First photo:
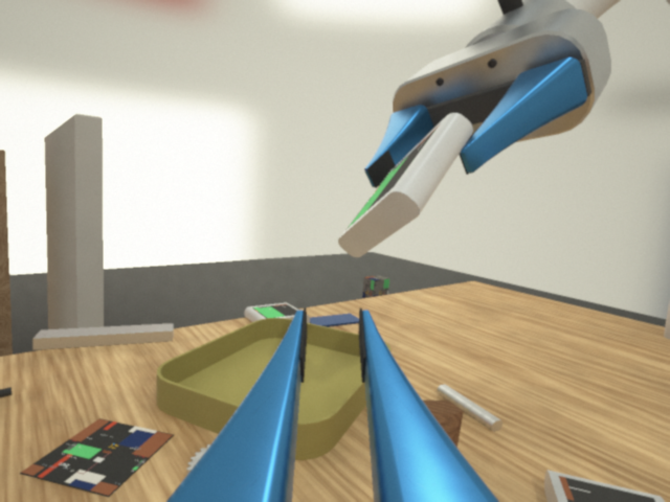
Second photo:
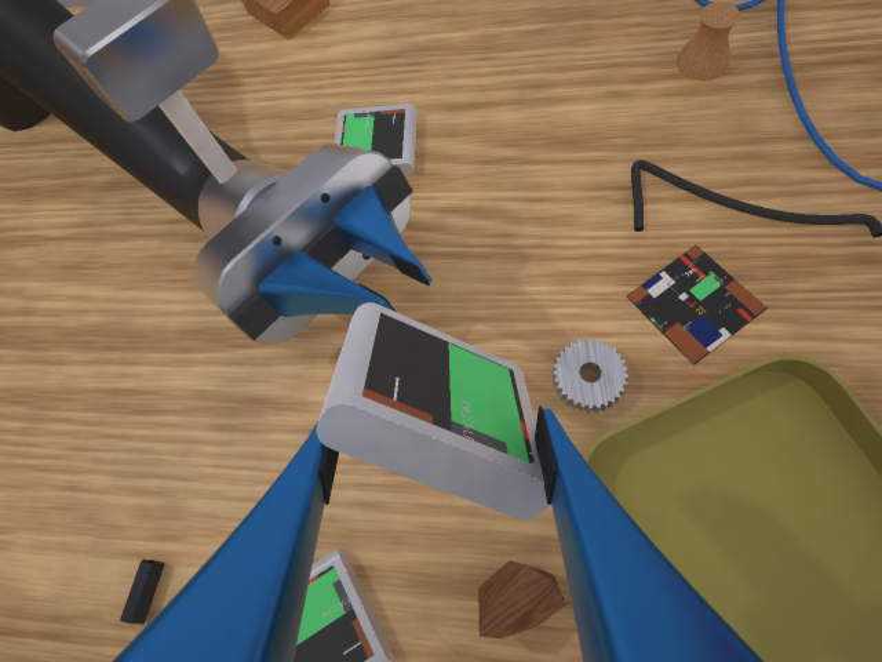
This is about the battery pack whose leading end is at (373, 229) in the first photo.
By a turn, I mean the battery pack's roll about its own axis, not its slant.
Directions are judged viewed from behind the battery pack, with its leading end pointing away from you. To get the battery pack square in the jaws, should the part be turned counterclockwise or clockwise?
counterclockwise

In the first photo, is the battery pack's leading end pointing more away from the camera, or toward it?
toward

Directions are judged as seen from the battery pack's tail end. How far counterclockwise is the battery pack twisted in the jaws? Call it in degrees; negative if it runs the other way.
-26
